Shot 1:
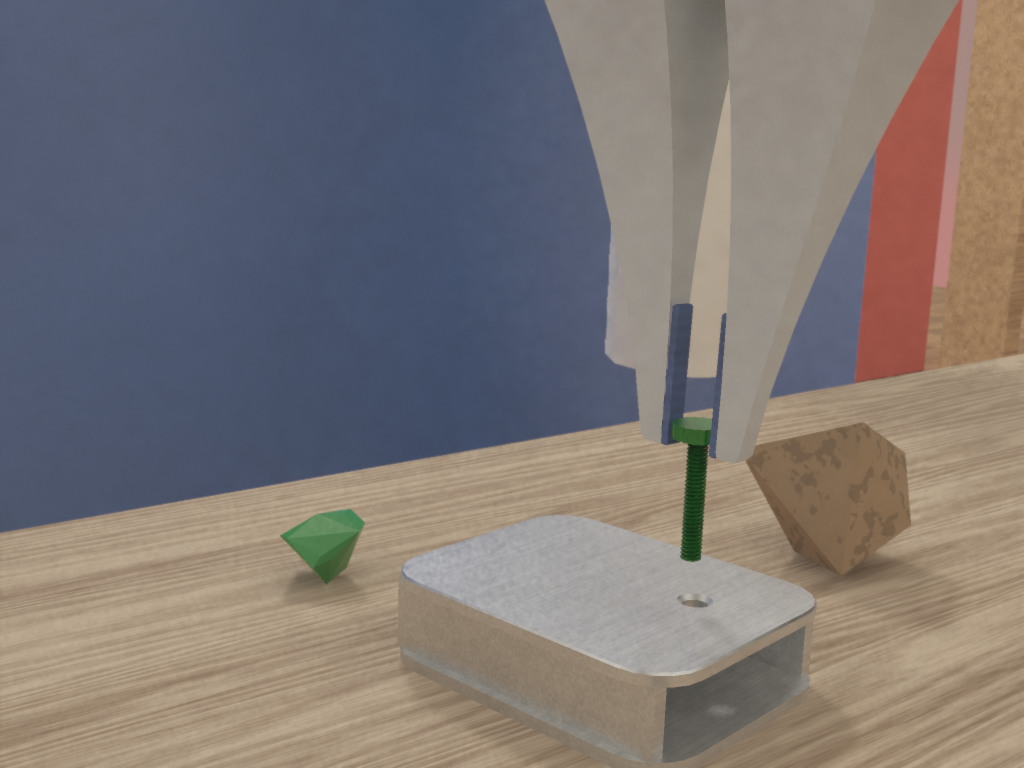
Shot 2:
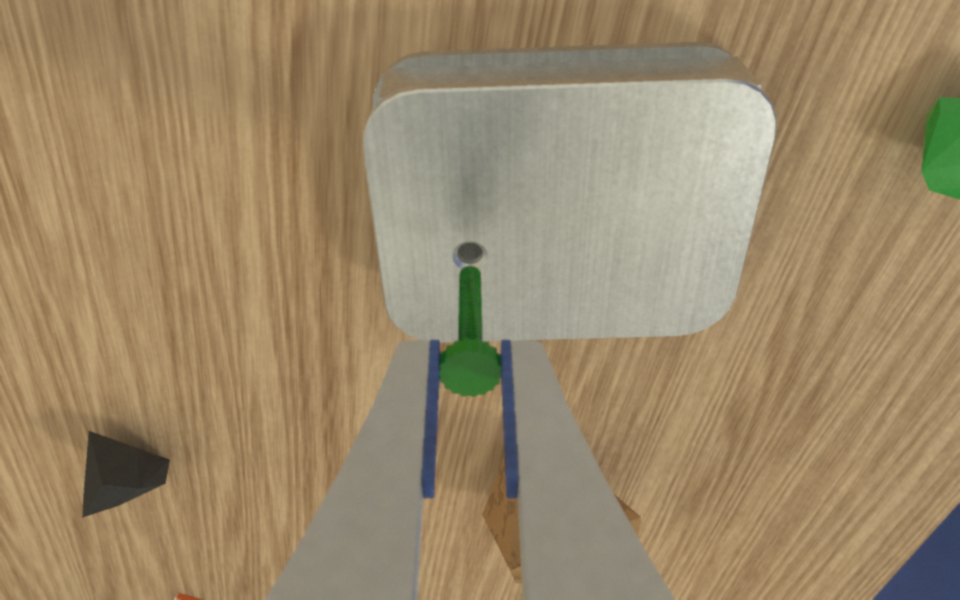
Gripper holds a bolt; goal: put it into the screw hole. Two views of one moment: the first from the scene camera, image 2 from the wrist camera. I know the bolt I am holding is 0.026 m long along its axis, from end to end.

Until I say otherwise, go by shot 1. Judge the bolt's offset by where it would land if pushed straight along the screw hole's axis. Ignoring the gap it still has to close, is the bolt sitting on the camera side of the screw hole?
Yes
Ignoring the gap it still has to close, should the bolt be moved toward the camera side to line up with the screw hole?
No
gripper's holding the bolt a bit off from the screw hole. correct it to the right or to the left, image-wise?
to the right
